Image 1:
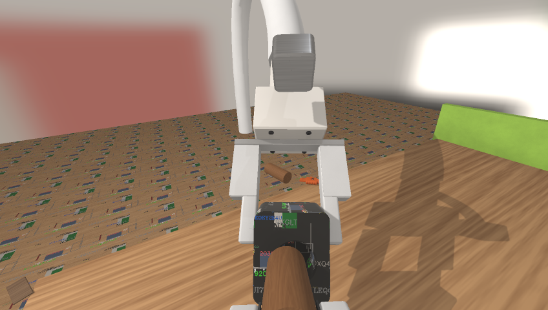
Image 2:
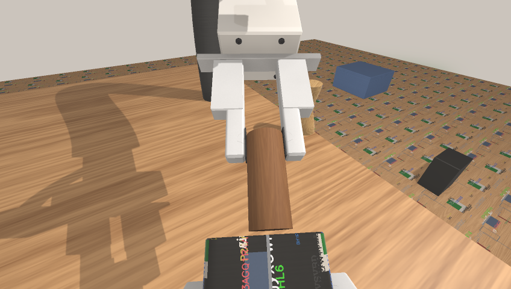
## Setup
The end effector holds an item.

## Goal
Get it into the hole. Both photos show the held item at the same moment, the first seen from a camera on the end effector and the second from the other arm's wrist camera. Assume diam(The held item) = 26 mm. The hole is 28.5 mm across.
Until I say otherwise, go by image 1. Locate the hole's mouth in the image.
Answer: [294, 263]

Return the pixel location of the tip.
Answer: [286, 265]

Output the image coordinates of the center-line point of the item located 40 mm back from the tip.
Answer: [288, 304]

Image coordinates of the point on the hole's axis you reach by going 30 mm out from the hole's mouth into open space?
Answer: [298, 288]

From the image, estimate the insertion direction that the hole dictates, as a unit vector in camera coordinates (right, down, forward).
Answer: [0.00, 0.05, 1.00]

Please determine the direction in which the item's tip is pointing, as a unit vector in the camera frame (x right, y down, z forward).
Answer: [0.00, 0.04, 1.00]

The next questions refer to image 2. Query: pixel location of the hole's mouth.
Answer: [260, 235]

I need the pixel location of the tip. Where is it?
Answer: [270, 229]

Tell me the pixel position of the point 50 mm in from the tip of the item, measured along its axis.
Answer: [265, 151]

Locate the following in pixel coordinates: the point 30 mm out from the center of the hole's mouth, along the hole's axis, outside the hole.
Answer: [258, 184]

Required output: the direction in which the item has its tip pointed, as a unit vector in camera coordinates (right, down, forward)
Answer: [0.05, 0.90, -0.43]

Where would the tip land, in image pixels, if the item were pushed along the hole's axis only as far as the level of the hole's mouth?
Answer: [271, 234]

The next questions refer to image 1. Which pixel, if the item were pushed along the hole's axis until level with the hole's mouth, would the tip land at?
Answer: [286, 263]

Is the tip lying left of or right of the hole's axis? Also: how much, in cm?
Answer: Left, 0.60 cm

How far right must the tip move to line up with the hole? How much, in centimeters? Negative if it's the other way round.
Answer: 0.60

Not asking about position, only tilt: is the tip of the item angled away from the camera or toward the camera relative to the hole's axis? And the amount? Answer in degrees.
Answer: Toward, 0.5°

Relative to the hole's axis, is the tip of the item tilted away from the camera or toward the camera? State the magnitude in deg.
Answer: Toward, 0.5°
